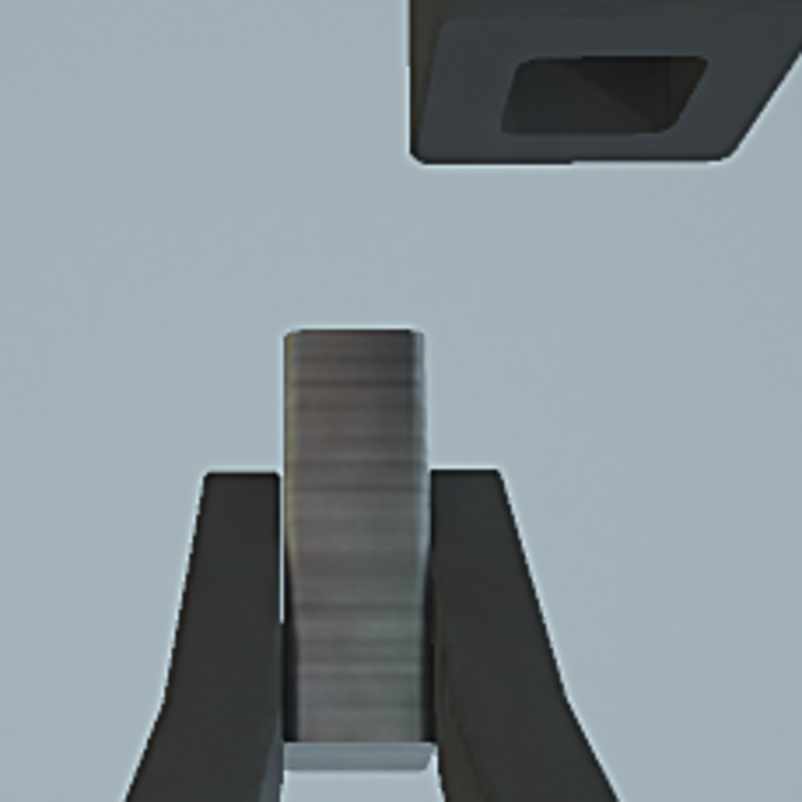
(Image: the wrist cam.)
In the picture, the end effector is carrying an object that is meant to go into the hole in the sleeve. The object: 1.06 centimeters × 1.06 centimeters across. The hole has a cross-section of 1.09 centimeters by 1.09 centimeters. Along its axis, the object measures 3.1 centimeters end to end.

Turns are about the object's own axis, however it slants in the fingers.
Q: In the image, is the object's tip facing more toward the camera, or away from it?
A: away
